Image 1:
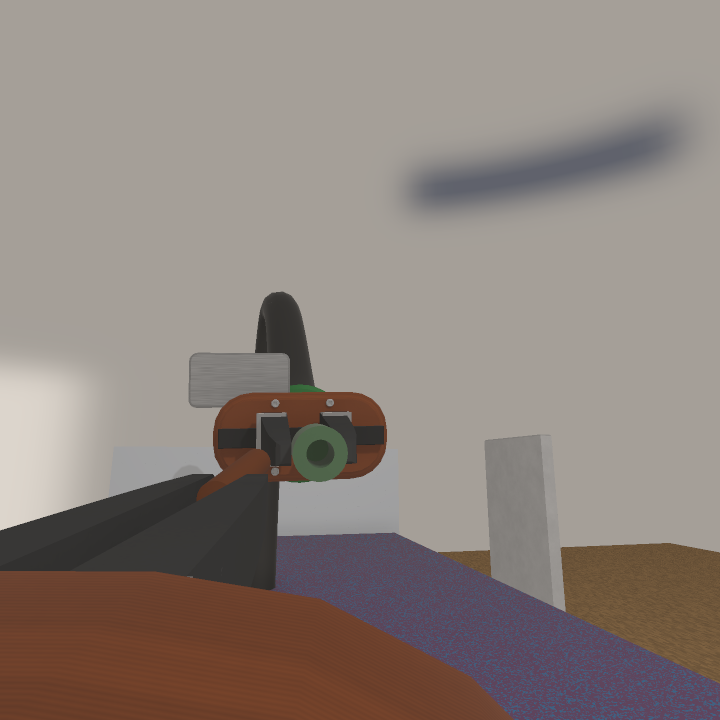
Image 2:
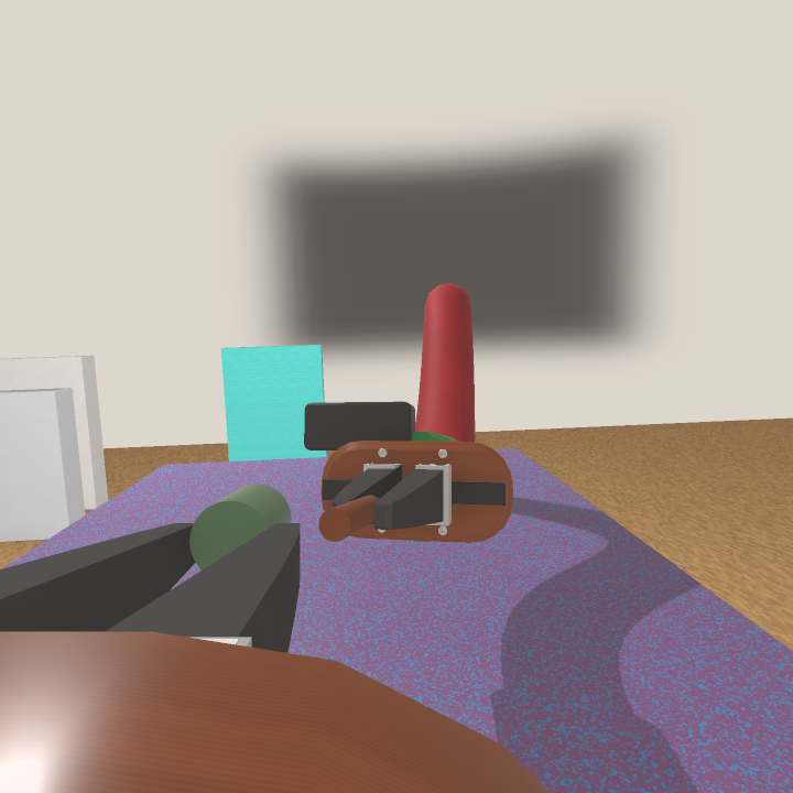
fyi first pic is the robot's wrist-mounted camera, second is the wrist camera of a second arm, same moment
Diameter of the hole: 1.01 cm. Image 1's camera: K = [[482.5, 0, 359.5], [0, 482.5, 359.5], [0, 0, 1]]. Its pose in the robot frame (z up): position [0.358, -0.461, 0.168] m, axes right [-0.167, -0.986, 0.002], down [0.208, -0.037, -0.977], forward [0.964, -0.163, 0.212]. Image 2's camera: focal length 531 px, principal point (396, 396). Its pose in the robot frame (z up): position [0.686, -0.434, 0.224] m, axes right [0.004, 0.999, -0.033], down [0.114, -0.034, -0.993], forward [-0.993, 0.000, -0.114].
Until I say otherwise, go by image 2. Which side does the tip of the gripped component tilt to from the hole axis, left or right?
Left
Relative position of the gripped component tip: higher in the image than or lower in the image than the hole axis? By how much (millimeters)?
Lower, 2.3 mm
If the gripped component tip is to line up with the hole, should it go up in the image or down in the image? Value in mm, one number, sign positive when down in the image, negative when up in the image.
-2.3
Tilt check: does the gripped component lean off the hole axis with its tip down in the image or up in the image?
Up
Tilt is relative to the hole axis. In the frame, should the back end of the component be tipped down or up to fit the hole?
up
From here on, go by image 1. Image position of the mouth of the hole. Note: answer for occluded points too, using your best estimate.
(320, 453)
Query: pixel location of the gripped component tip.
(256, 462)
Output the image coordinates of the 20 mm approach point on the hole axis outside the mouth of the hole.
(325, 459)
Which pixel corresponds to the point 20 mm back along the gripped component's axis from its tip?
(241, 476)
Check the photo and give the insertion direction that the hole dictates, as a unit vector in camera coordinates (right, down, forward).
[-0.17, 0.10, 0.98]
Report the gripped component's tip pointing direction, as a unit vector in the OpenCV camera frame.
[0.03, 0.00, 1.00]
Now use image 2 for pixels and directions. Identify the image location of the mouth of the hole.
(257, 518)
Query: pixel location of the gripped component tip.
(334, 524)
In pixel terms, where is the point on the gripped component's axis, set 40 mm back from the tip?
(367, 509)
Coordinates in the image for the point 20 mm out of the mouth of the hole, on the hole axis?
(272, 504)
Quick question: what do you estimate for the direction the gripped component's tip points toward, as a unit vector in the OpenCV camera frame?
[-0.19, -0.10, -0.98]
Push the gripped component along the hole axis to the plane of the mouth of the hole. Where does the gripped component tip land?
(333, 525)
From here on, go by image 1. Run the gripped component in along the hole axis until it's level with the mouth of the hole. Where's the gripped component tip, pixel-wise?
(256, 462)
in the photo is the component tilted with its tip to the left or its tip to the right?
right
